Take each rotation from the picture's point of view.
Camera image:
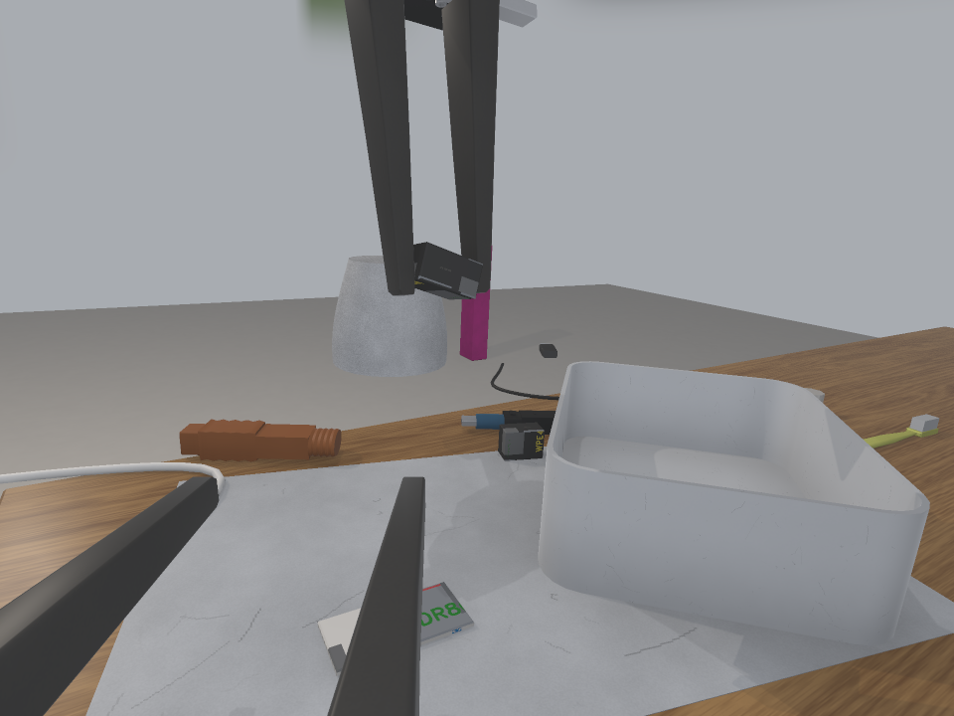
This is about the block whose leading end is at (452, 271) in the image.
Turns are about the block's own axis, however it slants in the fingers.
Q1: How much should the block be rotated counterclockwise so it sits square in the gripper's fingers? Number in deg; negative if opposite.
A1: 17
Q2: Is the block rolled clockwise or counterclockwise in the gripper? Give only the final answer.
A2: Clockwise
